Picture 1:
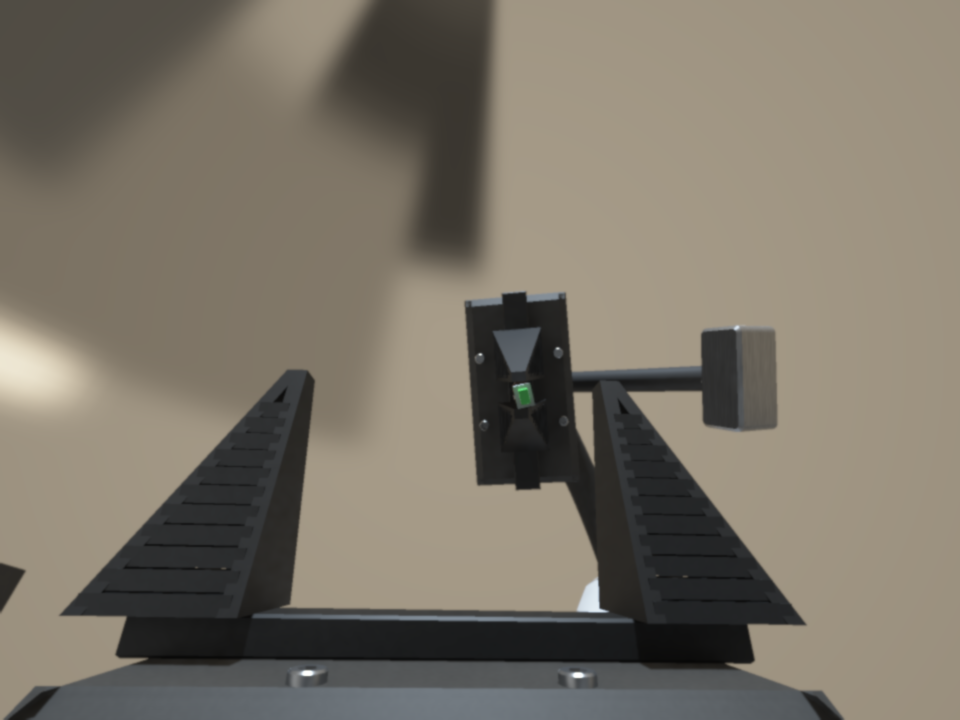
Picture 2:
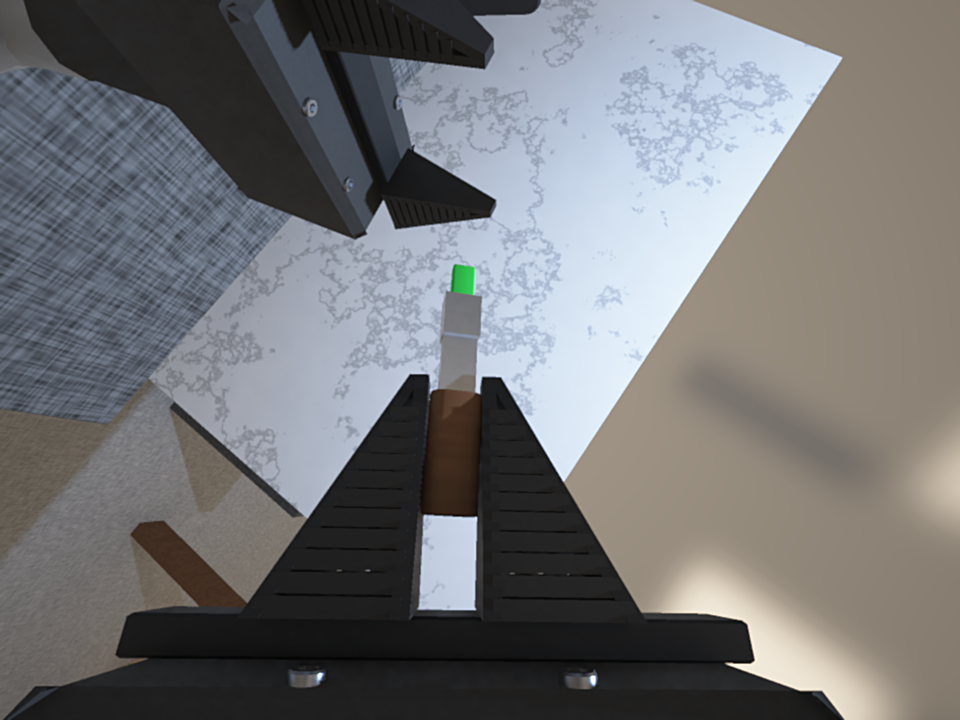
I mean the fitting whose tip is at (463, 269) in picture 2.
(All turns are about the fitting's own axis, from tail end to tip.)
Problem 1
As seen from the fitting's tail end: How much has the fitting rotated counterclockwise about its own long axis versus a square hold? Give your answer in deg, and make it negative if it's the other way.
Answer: -9
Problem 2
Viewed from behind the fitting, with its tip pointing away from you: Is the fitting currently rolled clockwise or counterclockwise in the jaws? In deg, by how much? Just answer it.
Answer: Clockwise, 9°
